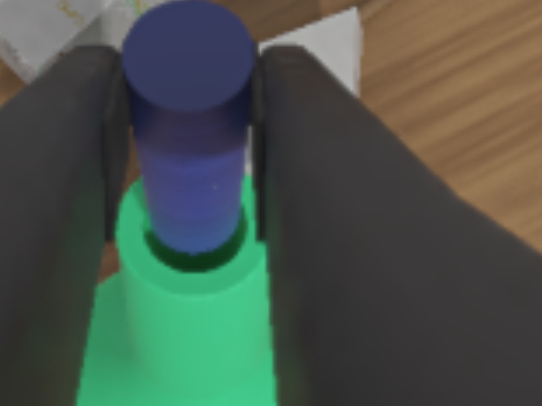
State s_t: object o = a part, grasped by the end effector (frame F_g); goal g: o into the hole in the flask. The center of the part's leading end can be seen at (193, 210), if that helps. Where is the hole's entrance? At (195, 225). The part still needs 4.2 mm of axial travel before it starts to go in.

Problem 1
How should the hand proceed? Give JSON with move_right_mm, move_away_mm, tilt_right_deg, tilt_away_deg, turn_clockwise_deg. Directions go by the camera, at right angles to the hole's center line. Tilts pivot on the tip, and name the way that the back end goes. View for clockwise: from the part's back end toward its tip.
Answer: {"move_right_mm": 0.1, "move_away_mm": 0.0, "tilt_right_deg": 0, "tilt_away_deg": 0, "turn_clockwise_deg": 0}
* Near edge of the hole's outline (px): (196, 273)
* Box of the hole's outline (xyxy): [142, 178, 247, 273]
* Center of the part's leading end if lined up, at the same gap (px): (194, 211)
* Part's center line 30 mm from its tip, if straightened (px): (189, 92)
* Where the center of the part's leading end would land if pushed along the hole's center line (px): (194, 224)
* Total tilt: 0 degrees
